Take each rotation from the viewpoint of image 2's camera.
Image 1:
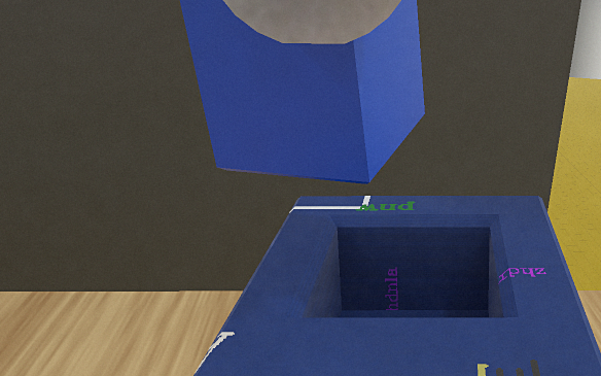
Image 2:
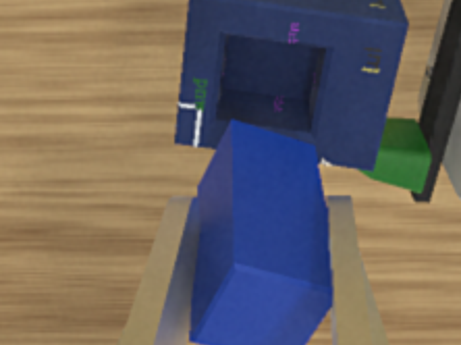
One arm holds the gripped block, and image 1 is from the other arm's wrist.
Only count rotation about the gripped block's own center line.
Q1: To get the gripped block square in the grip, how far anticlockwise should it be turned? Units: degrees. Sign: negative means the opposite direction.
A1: 26.4
